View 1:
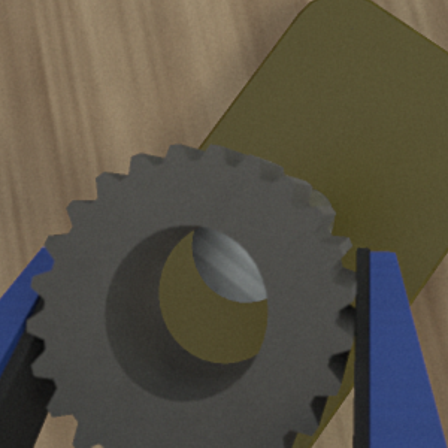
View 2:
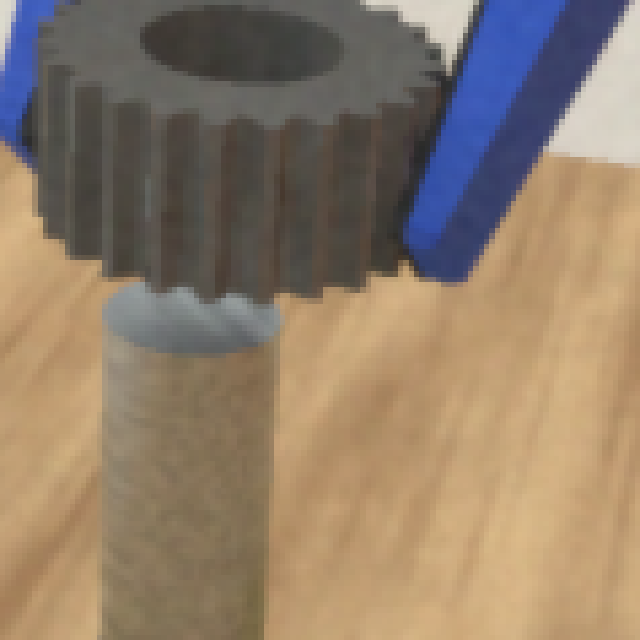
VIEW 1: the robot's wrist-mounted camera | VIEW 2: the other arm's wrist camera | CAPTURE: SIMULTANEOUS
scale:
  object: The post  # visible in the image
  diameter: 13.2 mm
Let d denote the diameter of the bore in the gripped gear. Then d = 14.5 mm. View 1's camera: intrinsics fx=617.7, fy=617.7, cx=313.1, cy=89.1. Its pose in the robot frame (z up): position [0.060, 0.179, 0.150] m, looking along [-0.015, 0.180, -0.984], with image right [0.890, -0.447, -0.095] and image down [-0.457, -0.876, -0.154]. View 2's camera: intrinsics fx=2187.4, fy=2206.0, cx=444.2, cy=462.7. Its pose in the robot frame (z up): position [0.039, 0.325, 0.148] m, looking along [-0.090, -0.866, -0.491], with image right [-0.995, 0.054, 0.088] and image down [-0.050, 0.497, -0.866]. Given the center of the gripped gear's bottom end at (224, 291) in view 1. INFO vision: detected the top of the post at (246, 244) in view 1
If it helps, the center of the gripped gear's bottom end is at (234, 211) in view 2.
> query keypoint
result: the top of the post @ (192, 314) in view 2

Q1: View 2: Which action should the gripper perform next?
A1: Swing the gripped gear's back end 2 deg to the far side, pivoting on its leading end. Shift the gripped gear 2.7 mm left and 3.3 mm to the near side. Then push it straight on.
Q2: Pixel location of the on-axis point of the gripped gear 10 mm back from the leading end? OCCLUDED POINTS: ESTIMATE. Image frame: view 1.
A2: (195, 305)
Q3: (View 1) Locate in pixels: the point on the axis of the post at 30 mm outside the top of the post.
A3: (160, 284)
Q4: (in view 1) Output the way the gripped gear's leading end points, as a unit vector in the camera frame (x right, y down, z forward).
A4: [0.12, 0.18, 0.98]
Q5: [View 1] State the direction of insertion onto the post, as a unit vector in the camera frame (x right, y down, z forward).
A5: [0.10, 0.15, 0.98]
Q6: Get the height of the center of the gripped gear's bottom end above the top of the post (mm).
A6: 6.9 mm
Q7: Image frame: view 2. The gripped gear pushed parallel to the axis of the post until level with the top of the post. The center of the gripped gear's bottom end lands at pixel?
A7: (230, 296)
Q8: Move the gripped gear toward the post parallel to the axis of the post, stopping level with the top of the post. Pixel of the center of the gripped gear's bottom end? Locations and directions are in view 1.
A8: (238, 281)
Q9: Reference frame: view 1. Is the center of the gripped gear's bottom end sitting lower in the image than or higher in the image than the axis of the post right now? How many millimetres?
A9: Lower, 4.2 mm
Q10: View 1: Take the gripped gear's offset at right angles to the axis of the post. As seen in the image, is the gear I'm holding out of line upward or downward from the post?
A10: downward
